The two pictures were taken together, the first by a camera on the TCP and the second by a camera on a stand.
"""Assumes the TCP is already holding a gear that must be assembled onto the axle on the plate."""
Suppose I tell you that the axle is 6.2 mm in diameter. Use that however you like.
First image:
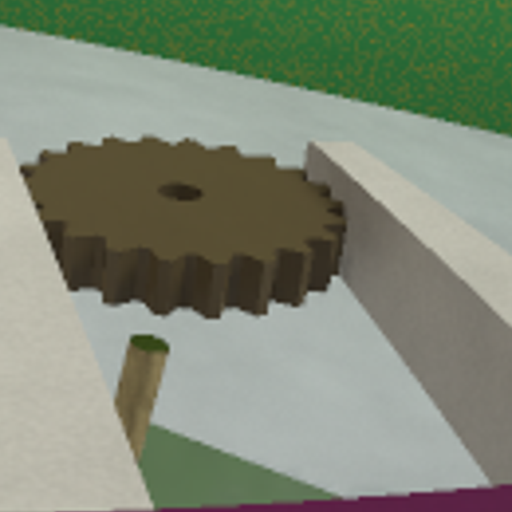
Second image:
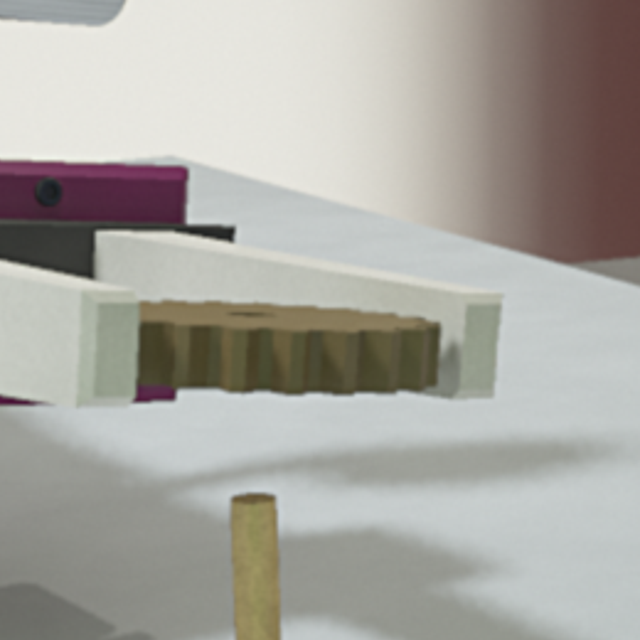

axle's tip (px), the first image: (149, 343)
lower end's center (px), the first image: (174, 241)
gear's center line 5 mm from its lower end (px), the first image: (178, 209)
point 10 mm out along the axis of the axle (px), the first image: (164, 282)
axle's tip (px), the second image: (253, 498)
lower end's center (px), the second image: (248, 374)
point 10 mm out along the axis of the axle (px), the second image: (250, 423)
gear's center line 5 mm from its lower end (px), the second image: (250, 335)
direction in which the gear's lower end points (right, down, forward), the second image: [-0.04, 0.97, 0.22]
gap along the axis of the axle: 16 mm
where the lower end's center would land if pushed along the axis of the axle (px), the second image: (252, 497)
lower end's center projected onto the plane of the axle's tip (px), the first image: (149, 343)
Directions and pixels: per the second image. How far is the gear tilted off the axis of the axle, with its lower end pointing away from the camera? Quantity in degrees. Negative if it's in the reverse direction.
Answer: -5.1
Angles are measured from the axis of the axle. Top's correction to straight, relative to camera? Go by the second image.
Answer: 5.1° toward the camera.
